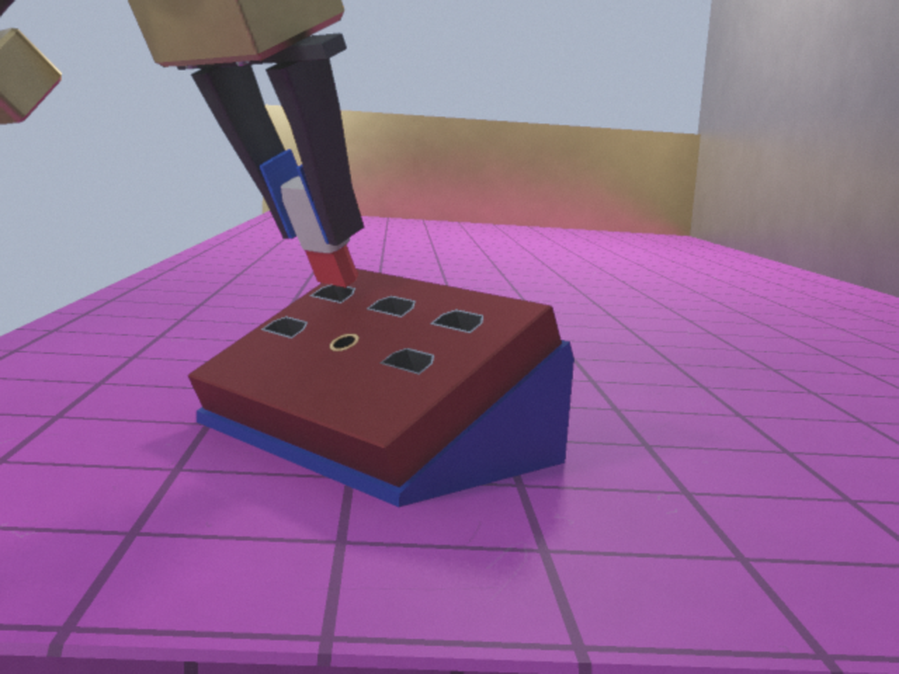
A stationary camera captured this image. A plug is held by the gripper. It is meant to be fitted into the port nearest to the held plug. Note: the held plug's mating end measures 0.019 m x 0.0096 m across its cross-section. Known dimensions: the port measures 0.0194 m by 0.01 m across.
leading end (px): (340, 279)
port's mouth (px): (334, 292)
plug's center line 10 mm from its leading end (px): (331, 257)
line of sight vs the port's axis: 66°
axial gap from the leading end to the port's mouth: 8 mm
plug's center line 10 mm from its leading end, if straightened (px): (332, 257)
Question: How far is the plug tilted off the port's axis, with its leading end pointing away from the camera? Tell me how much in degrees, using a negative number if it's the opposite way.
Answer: -1
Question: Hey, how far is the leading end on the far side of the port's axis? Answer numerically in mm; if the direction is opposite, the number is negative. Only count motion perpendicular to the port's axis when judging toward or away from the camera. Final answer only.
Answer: -7
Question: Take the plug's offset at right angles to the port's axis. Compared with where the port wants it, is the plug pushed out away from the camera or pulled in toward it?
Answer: Pulled in
